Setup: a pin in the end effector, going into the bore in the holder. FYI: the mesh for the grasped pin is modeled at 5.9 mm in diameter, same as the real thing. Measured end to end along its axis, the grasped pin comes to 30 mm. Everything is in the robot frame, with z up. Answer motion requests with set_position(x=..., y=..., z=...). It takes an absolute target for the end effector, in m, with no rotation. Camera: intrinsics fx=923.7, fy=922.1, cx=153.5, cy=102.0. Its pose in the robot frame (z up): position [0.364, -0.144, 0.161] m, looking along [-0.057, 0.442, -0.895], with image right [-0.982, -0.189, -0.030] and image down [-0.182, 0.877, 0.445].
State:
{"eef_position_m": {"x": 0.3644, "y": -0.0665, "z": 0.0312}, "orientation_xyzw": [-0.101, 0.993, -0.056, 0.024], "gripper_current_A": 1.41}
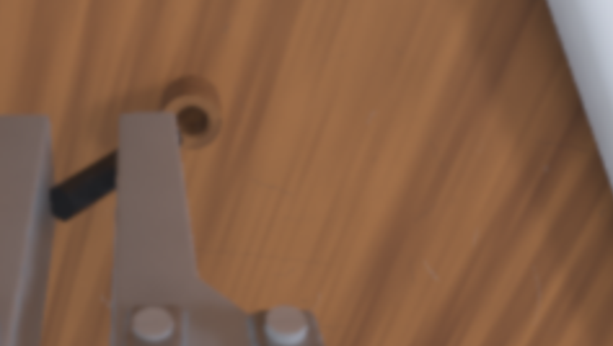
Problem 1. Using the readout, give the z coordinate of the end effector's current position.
0.0312 m

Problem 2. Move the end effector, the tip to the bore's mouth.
set_position(x=0.3602, y=-0.0664, z=0.0243)

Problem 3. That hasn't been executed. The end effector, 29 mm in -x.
set_position(x=0.3354, y=-0.0665, z=0.0312)
